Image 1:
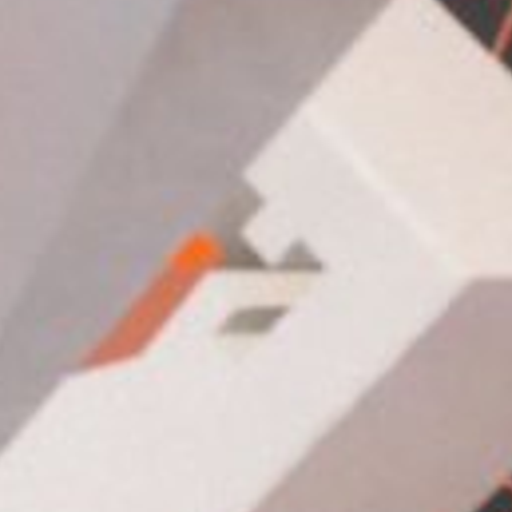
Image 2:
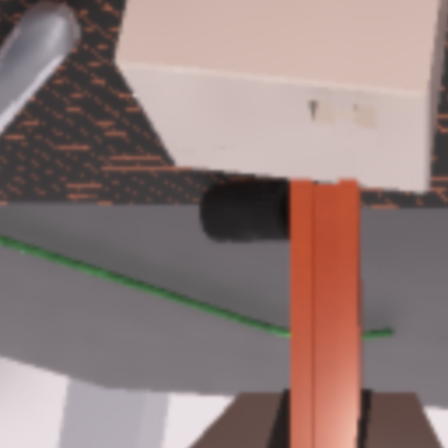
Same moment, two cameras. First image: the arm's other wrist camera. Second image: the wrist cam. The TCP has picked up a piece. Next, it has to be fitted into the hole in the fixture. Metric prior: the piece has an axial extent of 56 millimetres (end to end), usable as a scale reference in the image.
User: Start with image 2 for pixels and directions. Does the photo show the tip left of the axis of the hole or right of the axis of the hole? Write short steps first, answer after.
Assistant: Tip at (327, 186), hole at (343, 114)
Gap along the axis ≈ 10.7 mm
Pushed straight in, it lands at (337, 114)
Its miss has a component of 6.3 px left
Scale that way ≈ 7.18 px/mm
Offset = 6.3 / 7.18 = 0.9 mm
Answer: left

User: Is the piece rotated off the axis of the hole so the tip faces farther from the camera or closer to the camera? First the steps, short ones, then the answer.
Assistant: If it were straight, the piece would be seen about 74° from end-on
It's seen about 78° from end-on
Its rear end leans 78 - 74 = 4° farther from the camera, so its tip points closer to the camera
Answer: closer

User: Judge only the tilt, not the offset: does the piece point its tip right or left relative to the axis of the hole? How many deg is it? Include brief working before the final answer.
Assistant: Tip at (327, 186)
30 mm back along its center line: (326, 404)
If it were straight, that would be at (297, 401)
The difference has a component of 29.7 px right
At about 7.56 px/mm, that's 29.7 / 7.56 = 3.9 mm
Its rear end leans asin(3.9 / 30) = 7° that way, so its tip points left
Answer: left, 7°
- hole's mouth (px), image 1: (238, 269)
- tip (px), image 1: (133, 258)
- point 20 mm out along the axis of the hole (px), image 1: (48, 267)
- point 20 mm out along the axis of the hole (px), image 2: (324, 252)
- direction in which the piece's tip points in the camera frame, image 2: [-0.01, -0.97, 0.24]
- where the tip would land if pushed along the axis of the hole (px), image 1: (230, 259)

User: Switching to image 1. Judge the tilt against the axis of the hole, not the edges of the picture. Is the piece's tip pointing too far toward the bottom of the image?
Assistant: No

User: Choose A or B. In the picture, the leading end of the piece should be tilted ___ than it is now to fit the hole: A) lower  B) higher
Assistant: A
